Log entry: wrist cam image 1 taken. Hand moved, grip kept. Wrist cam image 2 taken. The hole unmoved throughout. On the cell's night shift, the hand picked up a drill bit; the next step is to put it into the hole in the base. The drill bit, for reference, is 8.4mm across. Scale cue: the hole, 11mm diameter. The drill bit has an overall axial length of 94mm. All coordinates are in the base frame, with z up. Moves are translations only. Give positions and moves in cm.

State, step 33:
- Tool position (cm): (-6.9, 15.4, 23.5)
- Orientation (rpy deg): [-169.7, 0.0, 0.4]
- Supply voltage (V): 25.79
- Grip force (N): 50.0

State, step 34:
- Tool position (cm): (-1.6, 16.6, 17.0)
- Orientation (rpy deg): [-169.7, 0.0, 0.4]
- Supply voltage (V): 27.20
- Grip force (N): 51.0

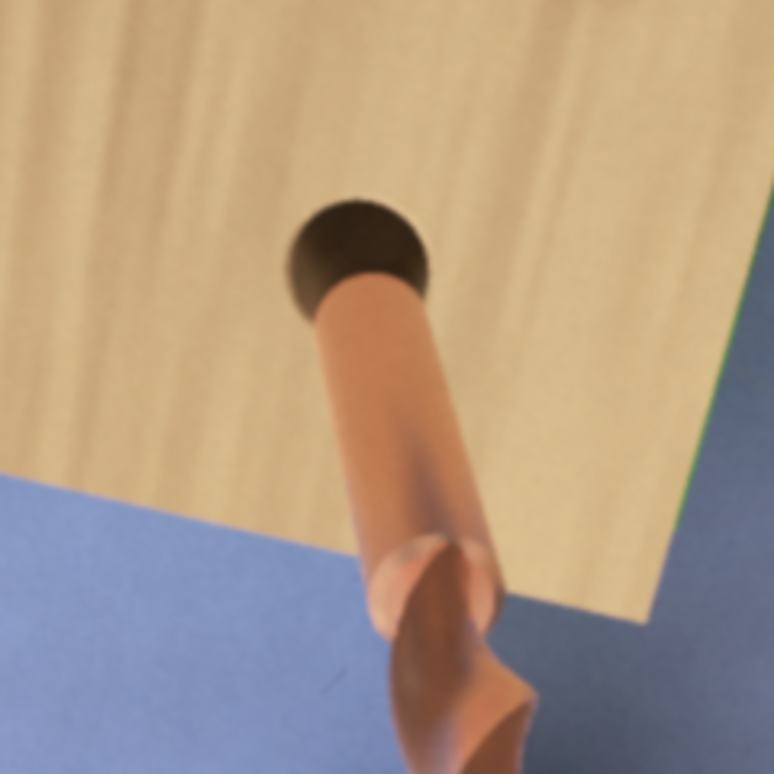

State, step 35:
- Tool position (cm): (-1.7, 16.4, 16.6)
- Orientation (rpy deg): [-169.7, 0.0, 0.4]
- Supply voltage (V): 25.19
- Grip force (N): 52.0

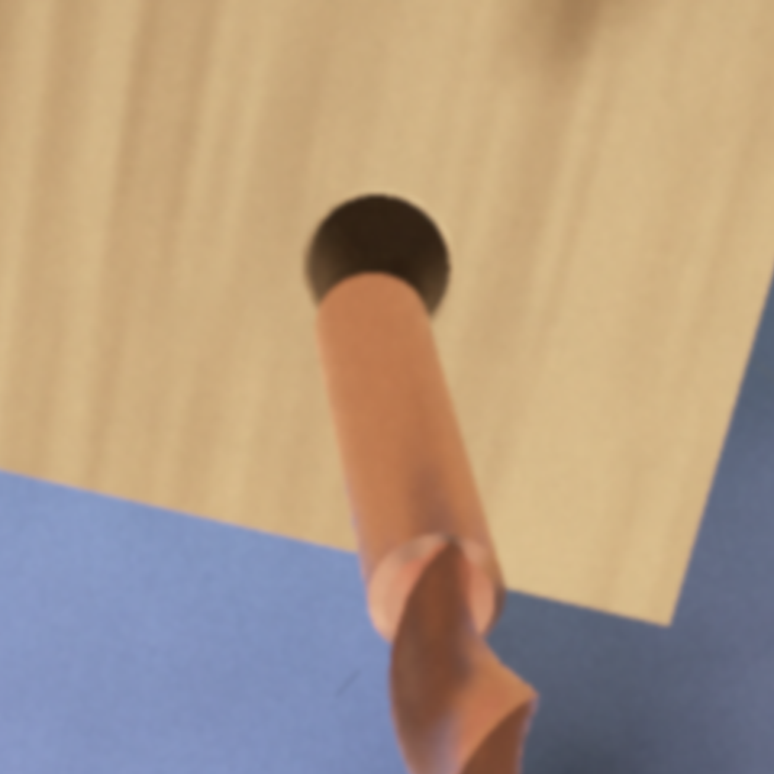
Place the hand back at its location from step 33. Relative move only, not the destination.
(-5.2, -1.0, 6.9)
